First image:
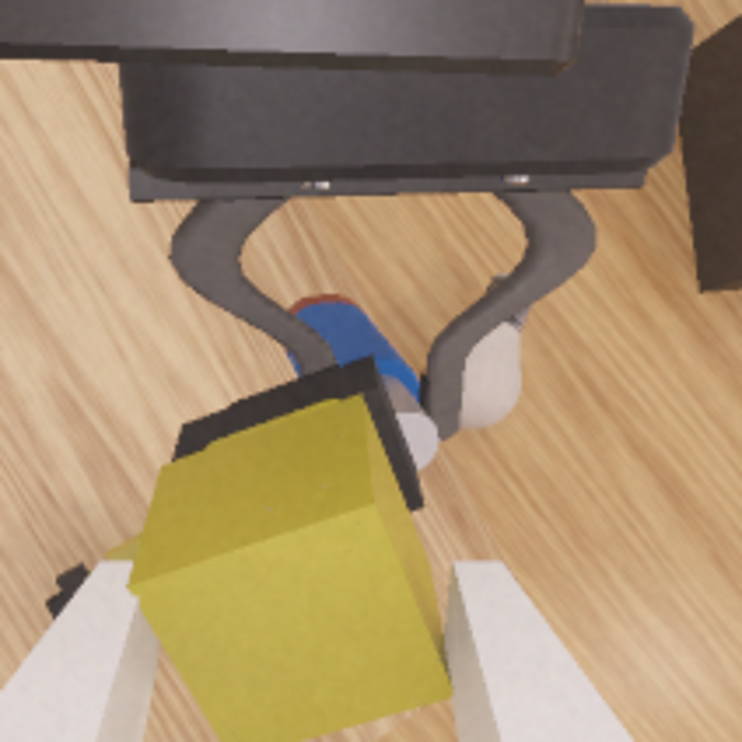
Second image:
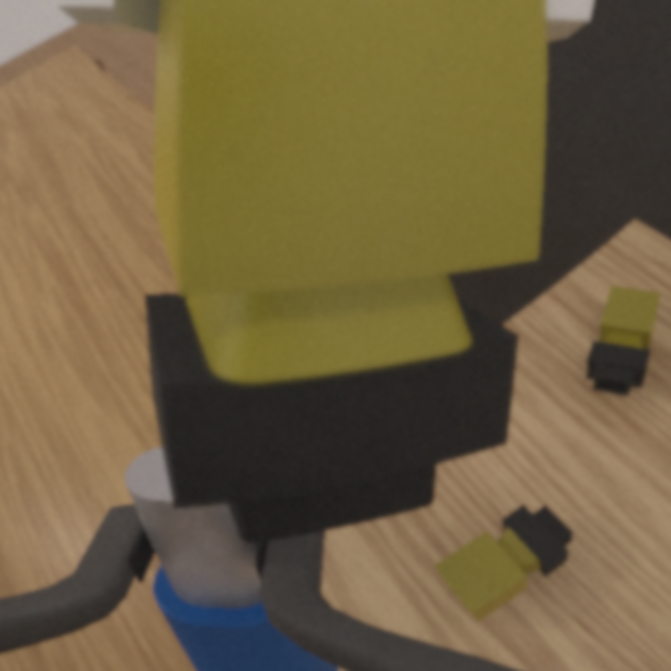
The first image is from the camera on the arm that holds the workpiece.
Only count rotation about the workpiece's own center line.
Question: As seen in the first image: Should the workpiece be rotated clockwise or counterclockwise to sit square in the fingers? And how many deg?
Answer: Clockwise, 21.7°
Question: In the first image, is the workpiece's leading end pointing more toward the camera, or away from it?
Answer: Away
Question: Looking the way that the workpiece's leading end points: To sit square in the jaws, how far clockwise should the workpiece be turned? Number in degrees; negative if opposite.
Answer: 21.7
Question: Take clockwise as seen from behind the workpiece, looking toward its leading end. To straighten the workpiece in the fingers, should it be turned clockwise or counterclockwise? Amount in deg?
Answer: Clockwise, 21.7°
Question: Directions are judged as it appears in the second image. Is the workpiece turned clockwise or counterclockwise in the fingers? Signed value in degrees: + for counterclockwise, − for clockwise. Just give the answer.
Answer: 21.7
